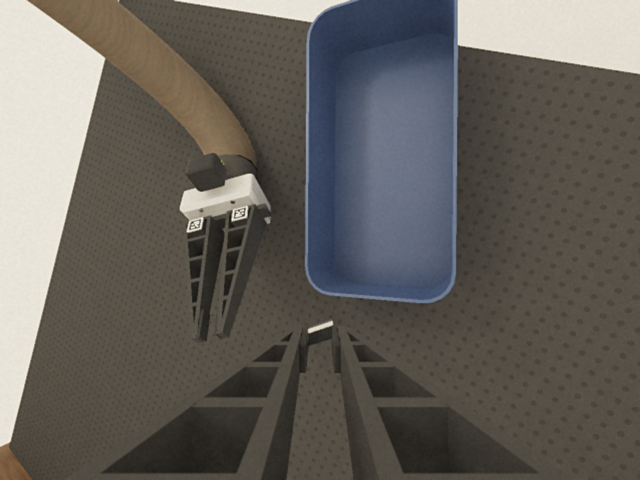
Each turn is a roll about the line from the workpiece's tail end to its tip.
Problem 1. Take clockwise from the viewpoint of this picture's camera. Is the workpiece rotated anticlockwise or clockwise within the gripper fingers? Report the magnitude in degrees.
anticlockwise, 18.4°
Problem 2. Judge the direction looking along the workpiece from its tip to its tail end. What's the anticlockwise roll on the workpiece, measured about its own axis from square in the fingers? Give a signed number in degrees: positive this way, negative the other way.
-18.4
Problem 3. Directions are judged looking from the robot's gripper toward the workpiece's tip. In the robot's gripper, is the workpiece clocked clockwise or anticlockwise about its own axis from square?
anticlockwise
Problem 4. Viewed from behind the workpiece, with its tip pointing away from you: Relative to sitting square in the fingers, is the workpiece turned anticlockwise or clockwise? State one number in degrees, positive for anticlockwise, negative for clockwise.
18.4
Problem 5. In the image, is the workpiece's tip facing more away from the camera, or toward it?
away
